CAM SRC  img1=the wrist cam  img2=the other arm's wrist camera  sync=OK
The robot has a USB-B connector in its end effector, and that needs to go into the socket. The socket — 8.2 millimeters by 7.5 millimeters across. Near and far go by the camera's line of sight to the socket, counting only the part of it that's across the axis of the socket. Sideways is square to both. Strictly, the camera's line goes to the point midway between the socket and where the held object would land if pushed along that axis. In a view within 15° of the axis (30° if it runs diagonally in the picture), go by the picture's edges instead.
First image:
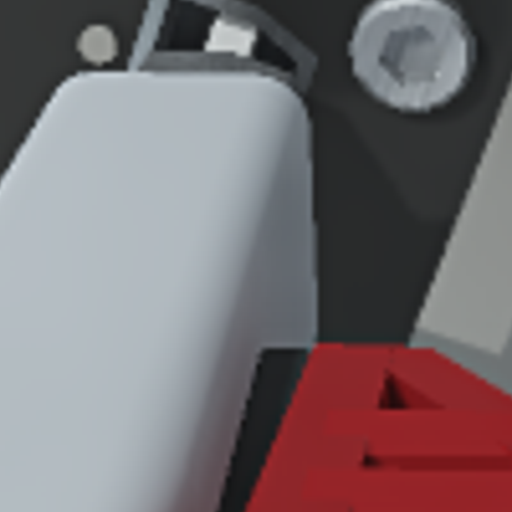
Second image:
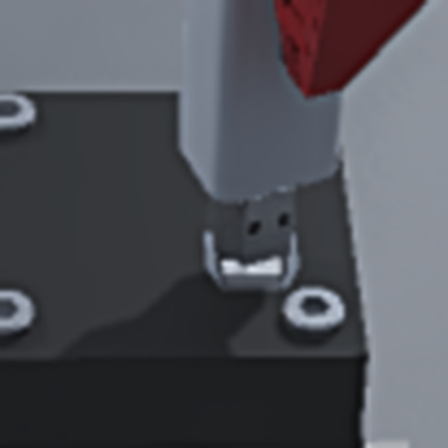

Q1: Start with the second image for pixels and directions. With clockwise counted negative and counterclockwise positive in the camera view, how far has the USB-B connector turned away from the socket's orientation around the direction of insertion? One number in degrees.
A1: +20.4°
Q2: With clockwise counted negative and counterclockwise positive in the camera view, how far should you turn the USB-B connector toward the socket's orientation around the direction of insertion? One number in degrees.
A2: -20.4°
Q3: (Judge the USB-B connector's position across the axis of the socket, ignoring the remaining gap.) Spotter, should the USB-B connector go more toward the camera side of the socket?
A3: No
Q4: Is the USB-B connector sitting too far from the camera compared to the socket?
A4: No
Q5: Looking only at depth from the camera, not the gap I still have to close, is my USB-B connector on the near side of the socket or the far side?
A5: It's on the near side.
